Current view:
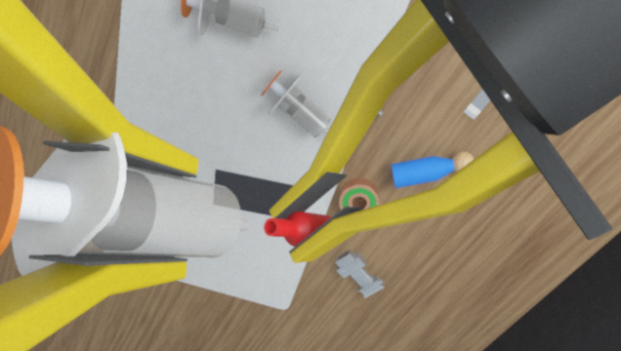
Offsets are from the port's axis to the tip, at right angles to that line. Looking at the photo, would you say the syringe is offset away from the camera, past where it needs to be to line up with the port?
No
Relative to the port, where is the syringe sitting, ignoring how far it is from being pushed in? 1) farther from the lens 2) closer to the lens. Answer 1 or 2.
2
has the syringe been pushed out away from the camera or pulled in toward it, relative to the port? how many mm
pulled in toward the camera, 12.4 mm
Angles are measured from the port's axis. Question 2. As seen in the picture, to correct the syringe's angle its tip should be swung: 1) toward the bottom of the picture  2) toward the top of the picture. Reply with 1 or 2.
2
